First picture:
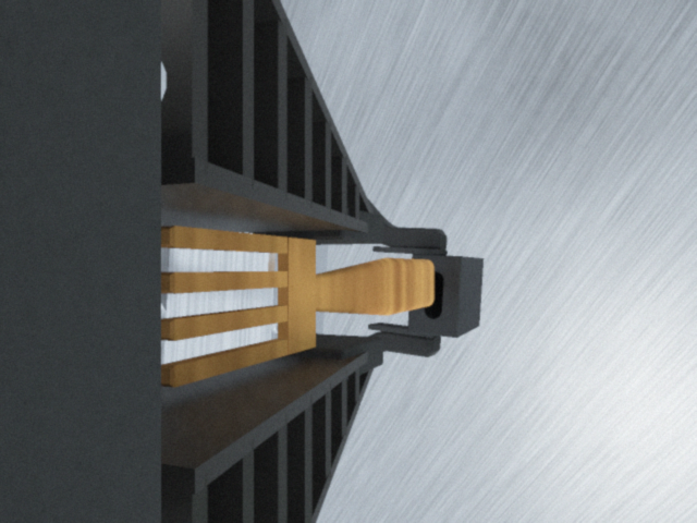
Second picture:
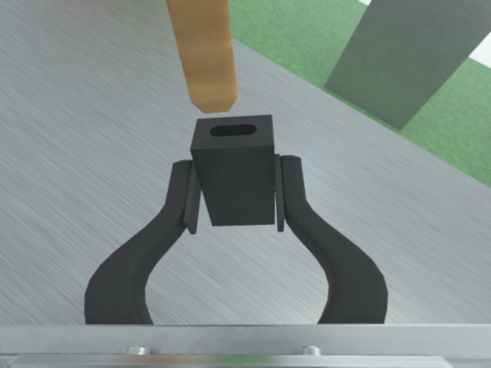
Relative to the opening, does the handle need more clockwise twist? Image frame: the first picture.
Yes.

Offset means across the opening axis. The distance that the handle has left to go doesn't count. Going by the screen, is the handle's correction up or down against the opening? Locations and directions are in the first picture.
The correction is down on the screen.

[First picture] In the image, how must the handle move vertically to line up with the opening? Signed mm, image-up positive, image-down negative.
-4 mm

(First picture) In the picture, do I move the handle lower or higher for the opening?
Move it lower in the picture.
